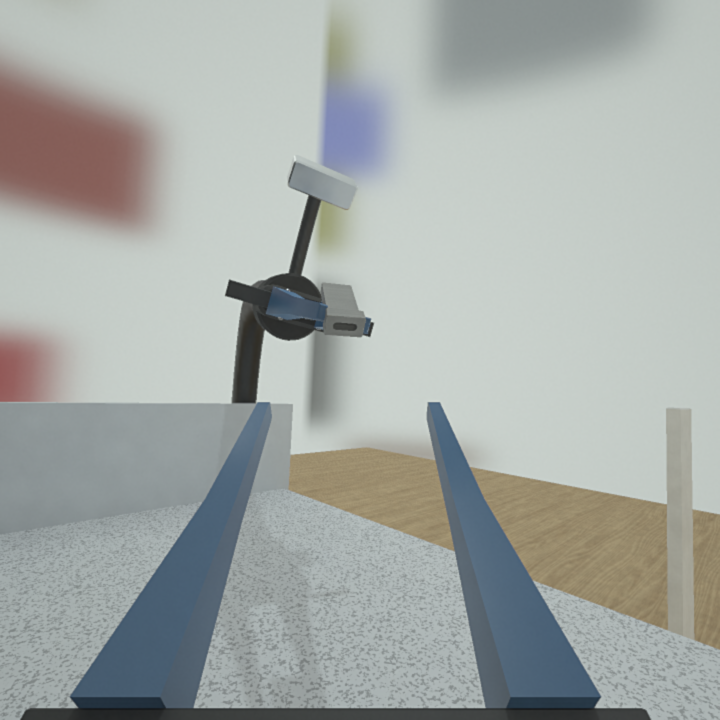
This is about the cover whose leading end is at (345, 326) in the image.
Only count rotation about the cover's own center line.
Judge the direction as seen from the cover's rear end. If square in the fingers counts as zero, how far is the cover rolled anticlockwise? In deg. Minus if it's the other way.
-13
